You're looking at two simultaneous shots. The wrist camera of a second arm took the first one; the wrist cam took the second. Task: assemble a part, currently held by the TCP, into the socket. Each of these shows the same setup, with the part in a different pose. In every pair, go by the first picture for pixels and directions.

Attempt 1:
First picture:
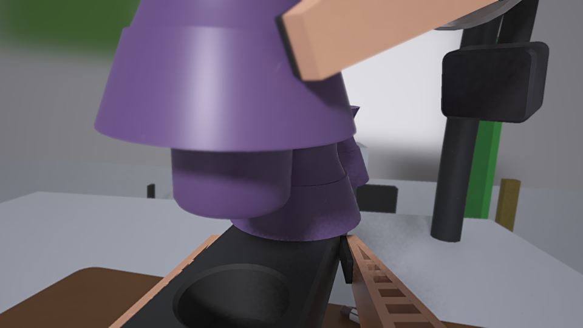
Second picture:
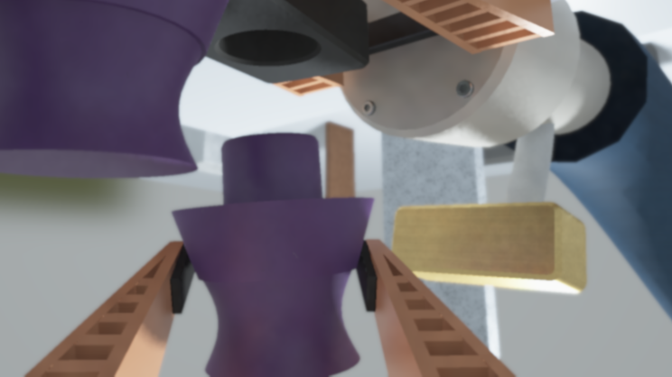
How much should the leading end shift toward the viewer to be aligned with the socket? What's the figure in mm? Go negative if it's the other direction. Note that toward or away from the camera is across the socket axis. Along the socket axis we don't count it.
0
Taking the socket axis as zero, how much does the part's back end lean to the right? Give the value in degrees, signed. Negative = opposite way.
2
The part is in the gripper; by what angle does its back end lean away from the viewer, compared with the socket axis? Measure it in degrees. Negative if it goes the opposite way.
-3
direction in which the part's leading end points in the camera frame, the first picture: [-0.05, 0.96, 0.28]

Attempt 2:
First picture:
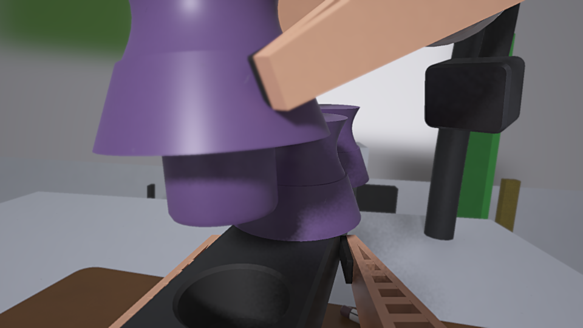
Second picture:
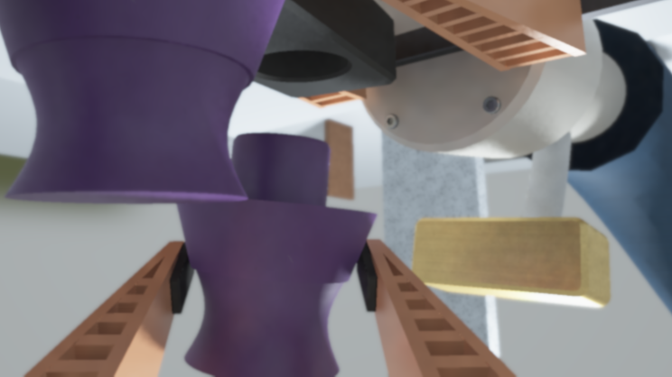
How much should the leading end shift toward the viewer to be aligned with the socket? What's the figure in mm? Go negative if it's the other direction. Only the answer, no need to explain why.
4
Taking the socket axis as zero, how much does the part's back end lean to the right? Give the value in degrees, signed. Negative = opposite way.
-3
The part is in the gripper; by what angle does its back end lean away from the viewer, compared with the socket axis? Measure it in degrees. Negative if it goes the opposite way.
5
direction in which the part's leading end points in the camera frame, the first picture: [0.05, 0.98, 0.17]

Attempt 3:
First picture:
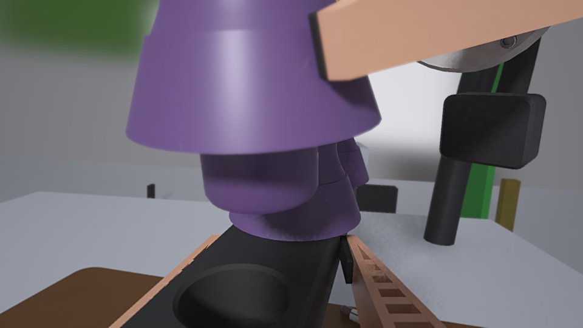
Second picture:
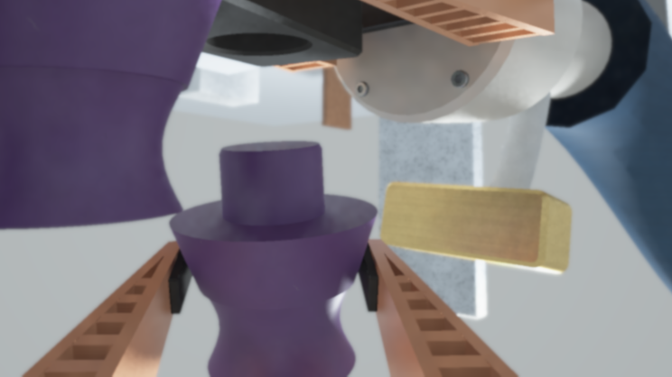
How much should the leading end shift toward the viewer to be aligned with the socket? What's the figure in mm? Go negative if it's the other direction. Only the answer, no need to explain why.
1
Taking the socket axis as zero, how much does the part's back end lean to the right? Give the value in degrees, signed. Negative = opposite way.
-4
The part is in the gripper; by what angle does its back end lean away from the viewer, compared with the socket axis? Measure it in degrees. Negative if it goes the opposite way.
-6
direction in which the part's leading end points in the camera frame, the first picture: [0.04, 0.94, 0.34]

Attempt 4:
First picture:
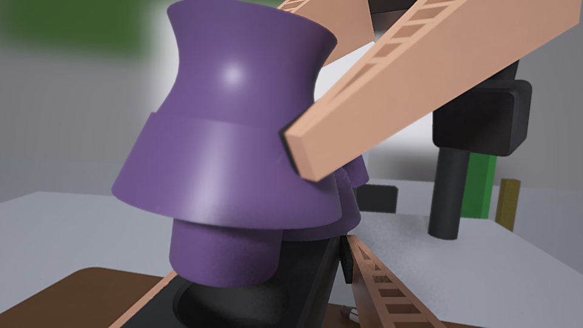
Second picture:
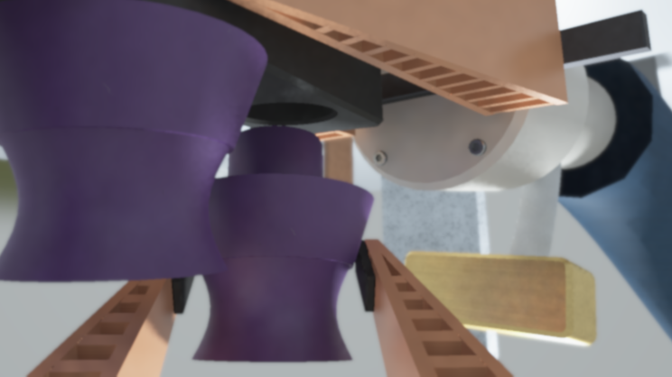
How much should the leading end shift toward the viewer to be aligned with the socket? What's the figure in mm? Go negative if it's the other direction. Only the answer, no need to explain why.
1
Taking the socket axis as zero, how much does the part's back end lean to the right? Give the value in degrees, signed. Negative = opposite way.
9
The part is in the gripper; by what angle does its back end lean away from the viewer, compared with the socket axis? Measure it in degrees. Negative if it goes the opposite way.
7
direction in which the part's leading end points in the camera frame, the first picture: [-0.14, 0.99, 0.09]

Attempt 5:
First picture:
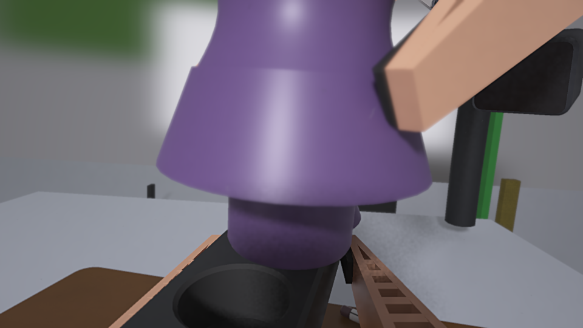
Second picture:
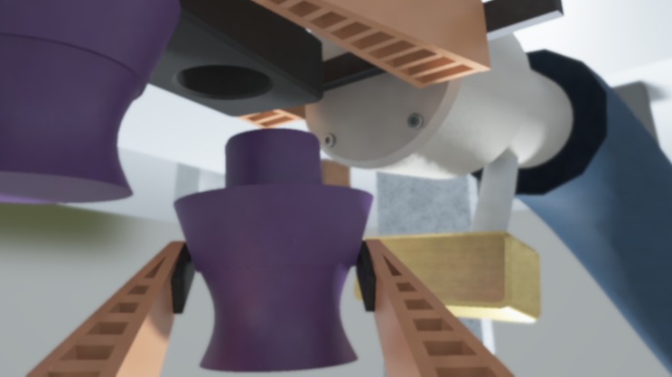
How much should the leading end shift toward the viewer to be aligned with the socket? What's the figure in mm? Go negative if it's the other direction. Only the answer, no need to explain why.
-8
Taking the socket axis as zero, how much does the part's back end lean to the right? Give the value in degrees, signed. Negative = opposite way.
3
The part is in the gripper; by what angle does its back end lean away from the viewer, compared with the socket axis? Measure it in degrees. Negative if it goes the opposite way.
0
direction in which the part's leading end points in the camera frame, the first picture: [-0.06, 0.97, 0.23]

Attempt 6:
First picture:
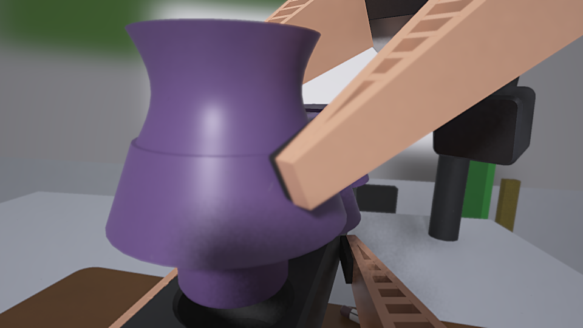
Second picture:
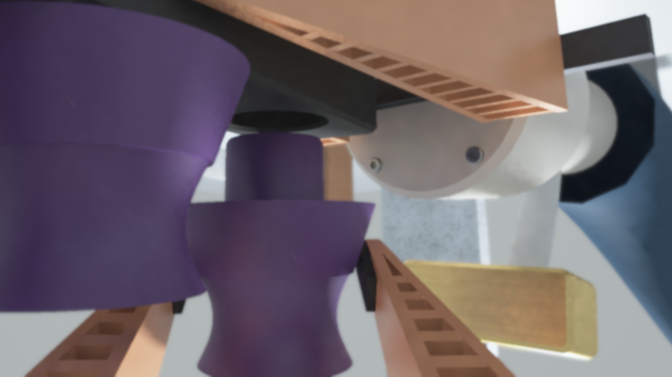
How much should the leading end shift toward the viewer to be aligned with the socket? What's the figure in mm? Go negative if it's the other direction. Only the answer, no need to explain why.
0
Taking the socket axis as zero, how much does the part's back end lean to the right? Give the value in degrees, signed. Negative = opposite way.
0
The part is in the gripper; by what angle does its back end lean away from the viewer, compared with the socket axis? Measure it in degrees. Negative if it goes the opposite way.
0
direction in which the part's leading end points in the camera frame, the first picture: [-0.01, 0.97, 0.24]
